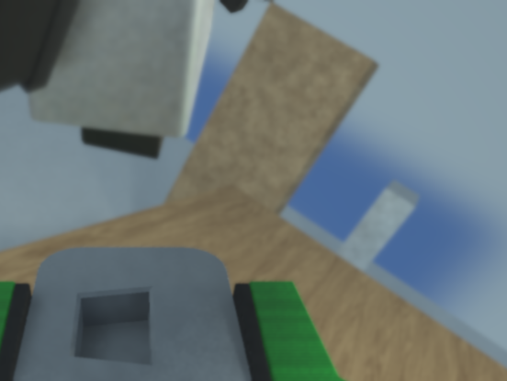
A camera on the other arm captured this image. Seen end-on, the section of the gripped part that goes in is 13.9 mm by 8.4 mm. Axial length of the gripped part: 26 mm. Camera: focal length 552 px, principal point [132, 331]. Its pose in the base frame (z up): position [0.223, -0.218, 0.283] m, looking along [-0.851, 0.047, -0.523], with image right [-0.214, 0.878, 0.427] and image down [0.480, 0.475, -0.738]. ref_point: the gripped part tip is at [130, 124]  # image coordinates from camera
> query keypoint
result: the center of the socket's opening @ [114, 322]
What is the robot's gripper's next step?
Swing the gripped part's rear end 7° farther from the camera, pivoting on its tip. Twist it 10° counterclockwise, as seen from its rear end. Shift the gripped part 2.4 mm left and 2.2 mm closer to the camera. Then push it straight in.
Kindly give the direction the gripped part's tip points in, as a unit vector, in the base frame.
[-0.30, 0.33, -0.89]
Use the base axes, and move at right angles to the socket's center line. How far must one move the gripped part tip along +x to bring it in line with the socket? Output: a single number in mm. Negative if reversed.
2.7
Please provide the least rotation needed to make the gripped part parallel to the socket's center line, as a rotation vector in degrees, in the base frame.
[3, -6, -3]
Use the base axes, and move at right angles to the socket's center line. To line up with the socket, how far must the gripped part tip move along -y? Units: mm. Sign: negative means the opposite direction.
1.4
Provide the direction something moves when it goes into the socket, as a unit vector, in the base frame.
[-0.19, 0.39, -0.90]
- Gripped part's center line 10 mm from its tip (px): [133, 27]
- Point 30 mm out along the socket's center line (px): [107, 100]
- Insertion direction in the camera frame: [0.00, 0.76, 0.65]
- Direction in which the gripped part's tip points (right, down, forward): [-0.03, 0.67, 0.74]
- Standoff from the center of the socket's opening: 26.6 mm
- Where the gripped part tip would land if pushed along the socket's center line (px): [130, 312]
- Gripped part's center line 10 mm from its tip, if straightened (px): [130, 23]
